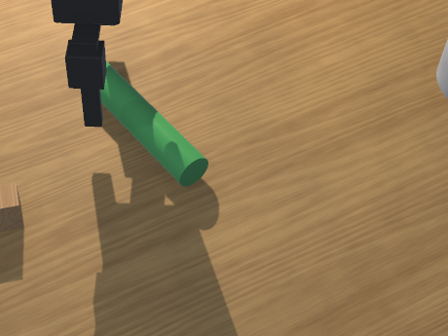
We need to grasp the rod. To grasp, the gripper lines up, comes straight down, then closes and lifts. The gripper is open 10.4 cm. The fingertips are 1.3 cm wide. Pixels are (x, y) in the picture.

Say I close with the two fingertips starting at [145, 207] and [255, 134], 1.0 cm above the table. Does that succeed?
Yes.
